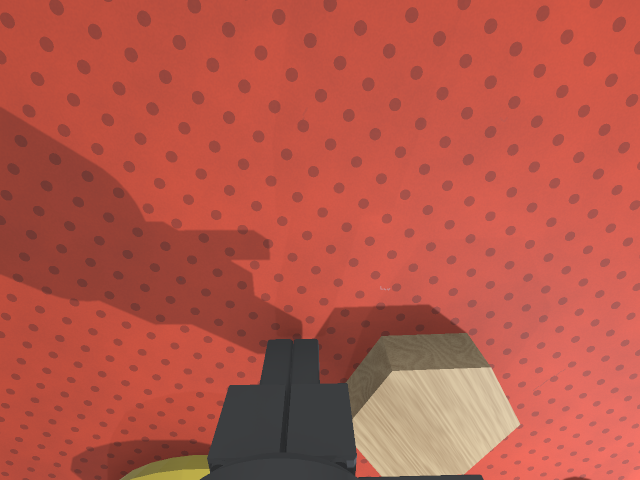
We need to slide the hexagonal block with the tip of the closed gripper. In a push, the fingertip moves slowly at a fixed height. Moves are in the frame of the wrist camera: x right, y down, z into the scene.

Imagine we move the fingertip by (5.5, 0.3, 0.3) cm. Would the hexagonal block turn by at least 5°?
Yes.
